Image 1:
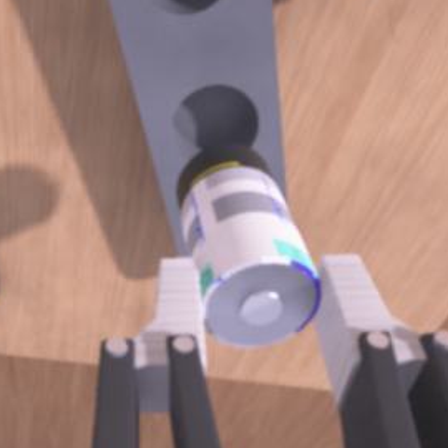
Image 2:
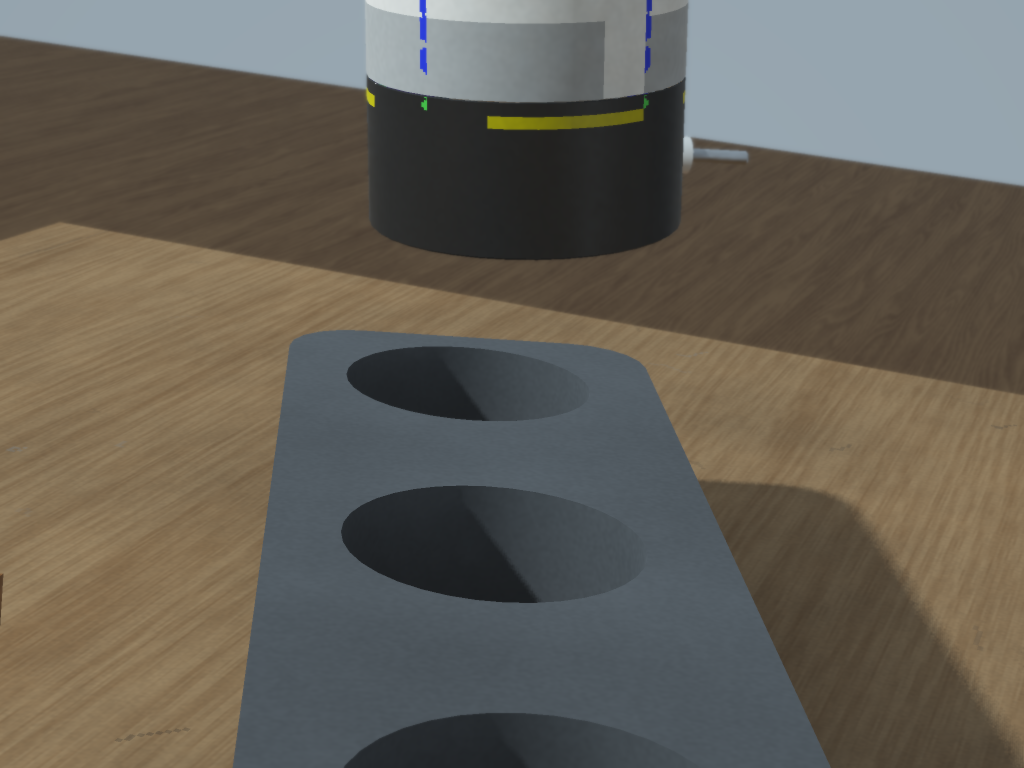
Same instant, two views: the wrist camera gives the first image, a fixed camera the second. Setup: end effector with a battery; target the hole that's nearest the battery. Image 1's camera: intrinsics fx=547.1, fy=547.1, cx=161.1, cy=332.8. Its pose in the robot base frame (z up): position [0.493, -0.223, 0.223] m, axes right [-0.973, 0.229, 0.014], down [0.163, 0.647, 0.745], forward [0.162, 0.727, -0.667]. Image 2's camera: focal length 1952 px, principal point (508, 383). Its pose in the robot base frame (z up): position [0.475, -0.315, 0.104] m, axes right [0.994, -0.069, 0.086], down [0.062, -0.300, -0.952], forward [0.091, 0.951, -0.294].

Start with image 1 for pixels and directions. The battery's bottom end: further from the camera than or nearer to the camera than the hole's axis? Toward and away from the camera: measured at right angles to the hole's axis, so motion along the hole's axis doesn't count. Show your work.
Image 1: tip at (223, 187), hole at (215, 128)
Image 2: tip at (524, 220), hole at (494, 540)
Let g be the gap along the axis, d the offset away from image 1's camera, and s the offset to the right in image 1
s ≈ -0.4 mm
In image 1 it looks 19.5 mm out along the axis: 0.47 g + 0.88 d = 19.5
In image 2 it looks 34.0 mm out along the axis: 0.93 g + 0.37 d - 0.03 s = 34.0
Solving: g = 35.2 mm, d = 3.4 mm
So: Further
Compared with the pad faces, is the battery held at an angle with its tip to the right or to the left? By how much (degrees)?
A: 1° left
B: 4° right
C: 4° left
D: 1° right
C
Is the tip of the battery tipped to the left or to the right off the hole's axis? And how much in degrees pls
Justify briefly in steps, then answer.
Tip at (223, 187)
50 mm back along its center line: (252, 280)
If it were straight, that would be at (238, 287)
The difference has a component of 14.9 px to the right
At about 3.58 px/mm, that's 14.9 / 3.58 = 4.2 mm
Its back end leans asin(4.2 / 50) = 5° that way, so its tip points to the left
So: Left, 5°
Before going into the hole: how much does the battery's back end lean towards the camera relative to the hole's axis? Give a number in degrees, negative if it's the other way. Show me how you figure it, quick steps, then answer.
If it were straight, the battery would be seen about 34° from end-on
It's seen about 32° from end-on
Its back end leans 34 - 32 = 2° nearer to the camera, so its tip points further from the camera
So: 2
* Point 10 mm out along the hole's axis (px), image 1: (217, 142)
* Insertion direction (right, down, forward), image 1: [-0.01, -0.74, 0.67]
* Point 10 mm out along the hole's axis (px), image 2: (502, 454)
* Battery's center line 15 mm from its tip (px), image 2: (525, 80)
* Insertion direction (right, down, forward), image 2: [-0.09, 0.95, 0.29]
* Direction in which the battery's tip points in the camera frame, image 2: [0.00, 0.94, 0.33]
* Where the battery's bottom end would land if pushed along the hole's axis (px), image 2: (496, 529)
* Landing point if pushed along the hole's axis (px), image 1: (215, 136)
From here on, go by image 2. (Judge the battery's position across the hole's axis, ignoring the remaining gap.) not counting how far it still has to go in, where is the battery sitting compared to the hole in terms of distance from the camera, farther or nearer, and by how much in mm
farther, 3.2 mm
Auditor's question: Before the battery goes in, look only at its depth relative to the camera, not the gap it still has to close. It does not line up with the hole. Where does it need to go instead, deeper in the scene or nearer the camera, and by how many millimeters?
Nearer the camera, 3.2 mm
